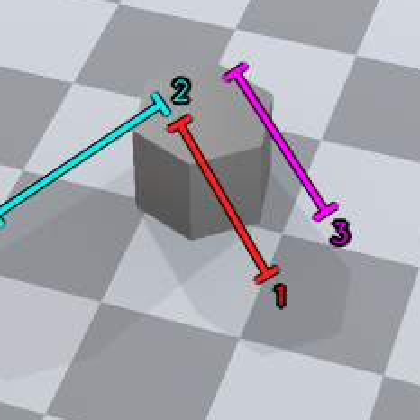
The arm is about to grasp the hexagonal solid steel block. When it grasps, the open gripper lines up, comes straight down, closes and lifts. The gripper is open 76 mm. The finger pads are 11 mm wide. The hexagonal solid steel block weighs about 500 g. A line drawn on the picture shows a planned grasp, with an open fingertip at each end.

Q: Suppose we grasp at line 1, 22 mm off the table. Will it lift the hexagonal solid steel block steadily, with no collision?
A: No
